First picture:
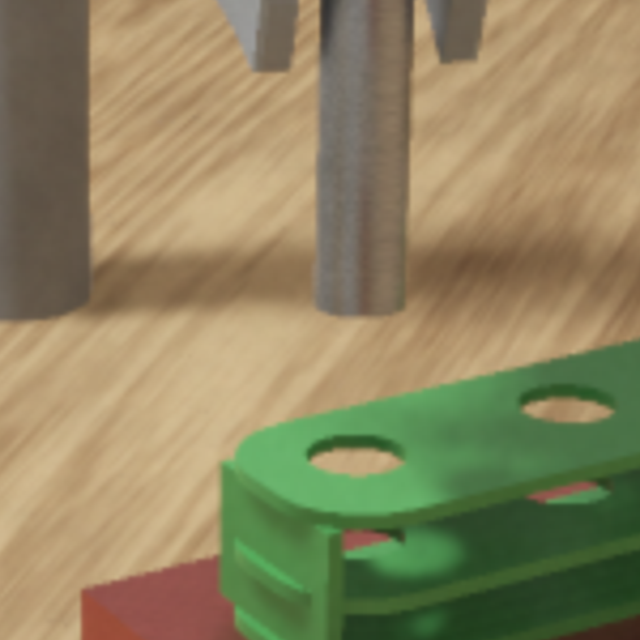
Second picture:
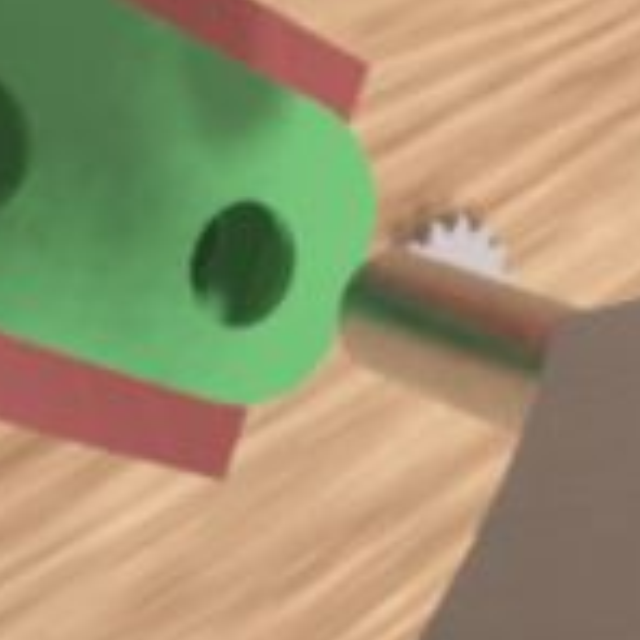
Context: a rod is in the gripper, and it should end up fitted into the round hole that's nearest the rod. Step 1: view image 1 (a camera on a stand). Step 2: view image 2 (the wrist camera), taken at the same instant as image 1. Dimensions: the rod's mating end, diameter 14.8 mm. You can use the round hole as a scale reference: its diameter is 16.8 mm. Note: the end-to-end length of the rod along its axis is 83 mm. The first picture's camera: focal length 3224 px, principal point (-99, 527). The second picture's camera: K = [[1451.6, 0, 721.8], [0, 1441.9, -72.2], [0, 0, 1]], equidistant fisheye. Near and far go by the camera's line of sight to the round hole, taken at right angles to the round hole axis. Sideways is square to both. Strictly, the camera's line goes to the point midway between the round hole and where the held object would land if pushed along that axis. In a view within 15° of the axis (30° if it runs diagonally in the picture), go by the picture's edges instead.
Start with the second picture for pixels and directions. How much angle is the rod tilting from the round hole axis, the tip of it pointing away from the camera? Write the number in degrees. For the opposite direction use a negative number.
2
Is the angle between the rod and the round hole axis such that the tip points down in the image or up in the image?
Up
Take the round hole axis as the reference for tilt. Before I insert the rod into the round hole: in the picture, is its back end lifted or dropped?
Dropped
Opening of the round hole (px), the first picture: (356, 454)
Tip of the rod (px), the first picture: (359, 304)
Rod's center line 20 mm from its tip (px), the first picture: (362, 185)
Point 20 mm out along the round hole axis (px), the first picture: (358, 342)
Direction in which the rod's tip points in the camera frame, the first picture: [0.03, 0.93, 0.37]
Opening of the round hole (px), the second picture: (244, 264)
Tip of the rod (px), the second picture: (389, 310)
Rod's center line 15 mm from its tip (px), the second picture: (479, 345)
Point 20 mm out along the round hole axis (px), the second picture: (347, 300)
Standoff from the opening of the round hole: 27 mm
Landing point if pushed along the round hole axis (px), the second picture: (247, 261)
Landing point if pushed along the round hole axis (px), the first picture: (356, 455)
